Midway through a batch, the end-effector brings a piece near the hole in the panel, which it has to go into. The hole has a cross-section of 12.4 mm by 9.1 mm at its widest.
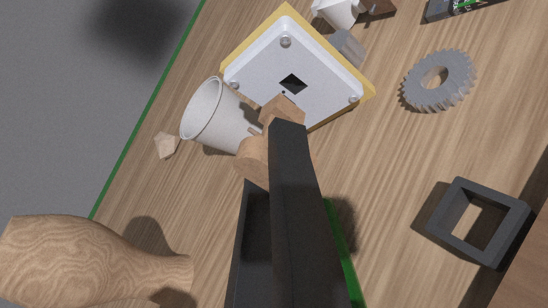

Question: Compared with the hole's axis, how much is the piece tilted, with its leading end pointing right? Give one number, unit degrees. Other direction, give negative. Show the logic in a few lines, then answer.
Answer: Leading end at (285, 101)
30 mm back along its center line: (275, 144)
If it were straight, that would be at (285, 148)
The difference has a component of 10.6 px left
At about 2.11 px/mm, that's 10.6 / 2.11 = 5.0 mm
Its rear end leans asin(5.0 / 30) = 10° that way, so its leading end points right
Answer: 10
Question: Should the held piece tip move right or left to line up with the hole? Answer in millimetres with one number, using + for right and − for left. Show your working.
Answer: Leading end at (285, 101), hole at (293, 84)
Gap along the axis ≈ 13.5 mm
Pushed straight in, it lands at (285, 83)
Its miss has a component of 7.7 px left
Scale that way ≈ 1.81 px/mm
Offset = 7.7 / 1.81 = 4.3 mm
Answer: 4.3
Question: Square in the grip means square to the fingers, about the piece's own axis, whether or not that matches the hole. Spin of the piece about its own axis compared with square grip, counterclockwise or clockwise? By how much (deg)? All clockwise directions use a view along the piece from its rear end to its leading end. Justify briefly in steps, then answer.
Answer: Across its leading end, its midline runs from (280, 97) to (291, 106)
Square in the fingers, that would run from (278, 98) to (292, 105)
So it's rolled about 15° clockwise
Answer: 15° clockwise
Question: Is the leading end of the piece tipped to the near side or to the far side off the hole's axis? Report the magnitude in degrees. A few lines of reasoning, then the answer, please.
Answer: If it were straight, the piece would be seen about 47° from end-on
It's seen about 43° from end-on
Its rear end leans 47 - 43 = 4° to the near side, so its leading end points to the far side
Answer: 4° to the far side
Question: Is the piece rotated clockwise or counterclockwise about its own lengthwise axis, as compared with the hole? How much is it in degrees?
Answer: 4° counterclockwise
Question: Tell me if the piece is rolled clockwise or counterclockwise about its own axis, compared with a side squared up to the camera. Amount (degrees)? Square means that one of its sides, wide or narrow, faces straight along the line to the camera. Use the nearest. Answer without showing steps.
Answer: 31° clockwise
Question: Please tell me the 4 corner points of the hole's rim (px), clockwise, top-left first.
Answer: (279, 82), (291, 73), (307, 86), (295, 94)
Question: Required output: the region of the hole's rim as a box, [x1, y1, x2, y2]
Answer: [279, 73, 307, 94]
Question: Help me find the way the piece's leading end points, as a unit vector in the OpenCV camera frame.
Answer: [0.19, -0.78, 0.60]
